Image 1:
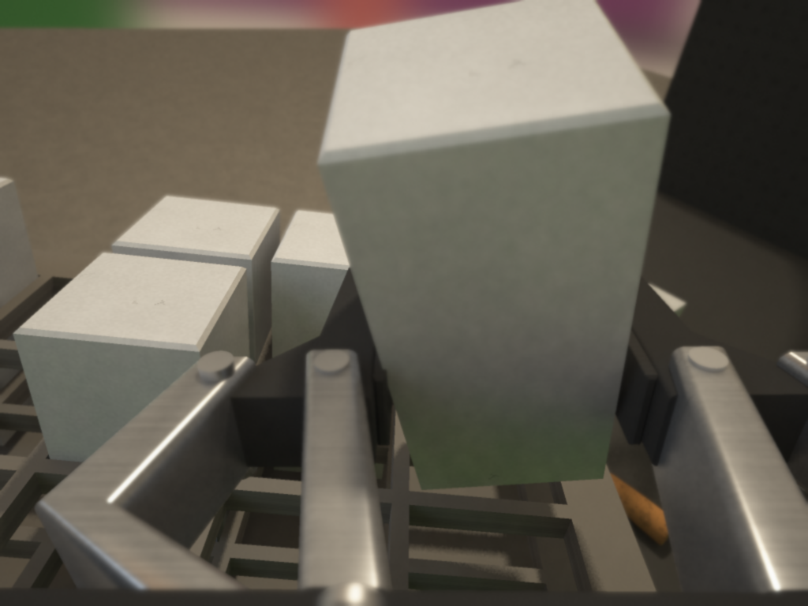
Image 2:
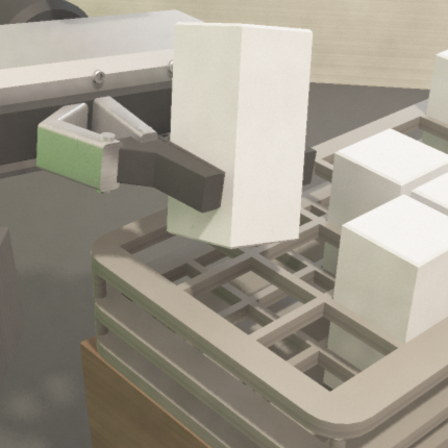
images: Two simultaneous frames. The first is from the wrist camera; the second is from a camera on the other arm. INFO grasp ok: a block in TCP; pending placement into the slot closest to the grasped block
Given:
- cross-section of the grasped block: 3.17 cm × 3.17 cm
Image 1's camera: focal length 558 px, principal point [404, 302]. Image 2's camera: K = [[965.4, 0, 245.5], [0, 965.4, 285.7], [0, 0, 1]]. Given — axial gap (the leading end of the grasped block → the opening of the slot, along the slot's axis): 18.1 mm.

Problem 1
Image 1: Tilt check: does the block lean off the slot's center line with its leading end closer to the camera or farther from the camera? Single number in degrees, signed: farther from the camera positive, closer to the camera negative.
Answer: 19

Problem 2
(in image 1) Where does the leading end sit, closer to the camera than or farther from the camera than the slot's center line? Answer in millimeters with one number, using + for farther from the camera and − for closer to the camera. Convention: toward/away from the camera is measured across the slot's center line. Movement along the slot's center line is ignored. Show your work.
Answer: Image 1: leading end at [501, 410], slot at [480, 440]
Image 2: leading end at [232, 236], slot at [250, 293]
Let g be the gap along the axis, d the offset away from image 1's camera, and s the offset to the right in image 1
s ≈ 2.6 mm
In image 1 it looks 6.6 mm out along the axis: 0.74 g + 0.68 d - 0.01 s = 6.6
In image 2 it looks 19.0 mm out along the axis: 0.81 g - 0.51 d - 0.29 s = 19.0
Solving: g = 18.1 mm, d = -10.0 mm
Answer: -10.0
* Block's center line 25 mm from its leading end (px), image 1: [494, 327]
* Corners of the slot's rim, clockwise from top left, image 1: [410, 387], [537, 399], [567, 504], [409, 490]
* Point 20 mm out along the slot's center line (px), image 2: [253, 245]
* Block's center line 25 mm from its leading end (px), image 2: [236, 163]
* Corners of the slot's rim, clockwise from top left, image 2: [183, 290], [251, 256], [317, 297], [248, 335]
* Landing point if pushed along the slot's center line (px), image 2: [230, 280]
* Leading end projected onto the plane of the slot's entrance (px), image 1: [484, 474]
